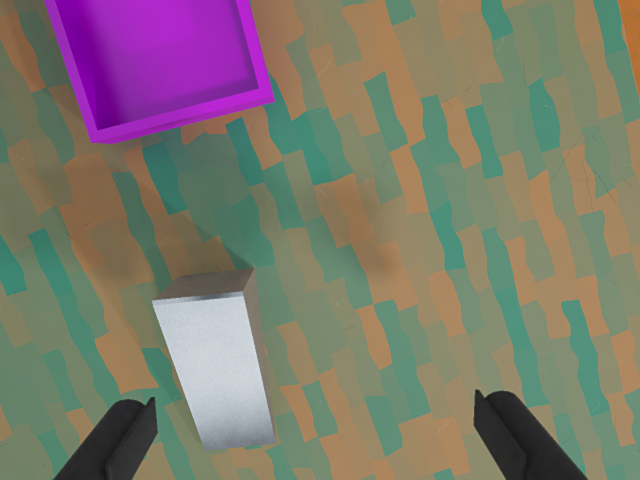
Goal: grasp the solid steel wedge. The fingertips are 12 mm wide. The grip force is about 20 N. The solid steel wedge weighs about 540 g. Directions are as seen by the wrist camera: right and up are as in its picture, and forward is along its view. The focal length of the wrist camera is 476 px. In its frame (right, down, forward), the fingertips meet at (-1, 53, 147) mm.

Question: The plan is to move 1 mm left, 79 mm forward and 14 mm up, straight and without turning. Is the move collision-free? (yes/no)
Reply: no
